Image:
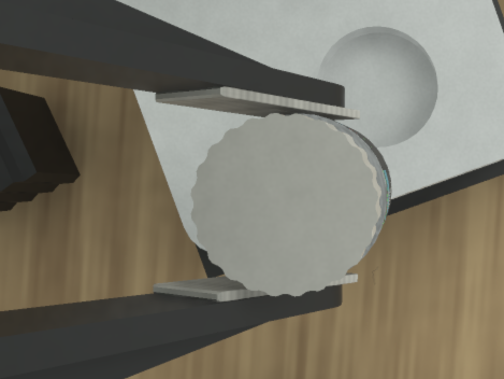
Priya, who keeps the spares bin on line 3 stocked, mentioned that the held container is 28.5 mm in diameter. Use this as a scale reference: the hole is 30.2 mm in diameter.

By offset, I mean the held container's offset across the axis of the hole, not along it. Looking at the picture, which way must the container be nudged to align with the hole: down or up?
Up
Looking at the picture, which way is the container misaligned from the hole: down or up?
Down
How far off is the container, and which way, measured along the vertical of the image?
26 mm toward the bottom
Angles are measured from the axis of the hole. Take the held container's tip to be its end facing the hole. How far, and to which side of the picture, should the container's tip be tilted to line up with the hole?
2.5° to the right
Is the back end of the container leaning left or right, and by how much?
Right, 2.5°
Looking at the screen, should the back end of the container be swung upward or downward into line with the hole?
upward
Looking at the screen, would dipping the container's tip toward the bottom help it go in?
Yes
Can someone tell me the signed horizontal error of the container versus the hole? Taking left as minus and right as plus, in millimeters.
-9 mm
